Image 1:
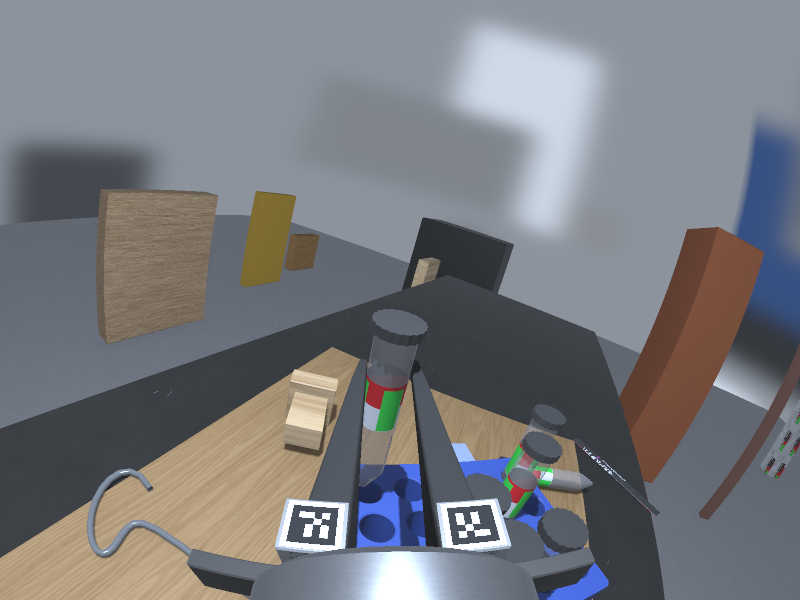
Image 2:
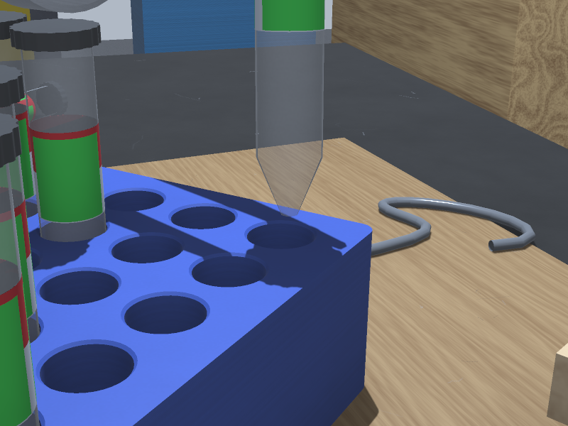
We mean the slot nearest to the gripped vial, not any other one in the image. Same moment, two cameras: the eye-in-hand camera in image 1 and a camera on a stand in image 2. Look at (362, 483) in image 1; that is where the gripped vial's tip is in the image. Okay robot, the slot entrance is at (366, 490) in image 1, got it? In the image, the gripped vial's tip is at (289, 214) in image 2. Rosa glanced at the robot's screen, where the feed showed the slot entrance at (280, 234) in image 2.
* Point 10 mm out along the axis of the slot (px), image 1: (369, 480)
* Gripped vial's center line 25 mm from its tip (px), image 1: (368, 459)
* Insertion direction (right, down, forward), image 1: [-0.26, 0.92, 0.29]
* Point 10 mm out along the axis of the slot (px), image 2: (281, 205)
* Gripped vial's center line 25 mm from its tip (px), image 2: (289, 140)
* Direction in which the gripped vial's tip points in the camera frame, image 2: [0.00, 0.96, 0.28]
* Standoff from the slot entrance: 5.9 mm
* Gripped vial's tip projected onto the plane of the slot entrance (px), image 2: (289, 230)
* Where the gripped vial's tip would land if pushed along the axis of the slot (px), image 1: (360, 489)
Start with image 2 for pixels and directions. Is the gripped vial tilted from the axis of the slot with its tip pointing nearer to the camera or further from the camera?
Nearer
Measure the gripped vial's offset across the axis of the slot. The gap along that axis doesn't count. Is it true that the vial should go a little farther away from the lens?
No
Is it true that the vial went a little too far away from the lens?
Yes
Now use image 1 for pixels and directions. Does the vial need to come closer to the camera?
No.
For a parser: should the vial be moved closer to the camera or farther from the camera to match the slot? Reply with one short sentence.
It should be moved farther from the camera.
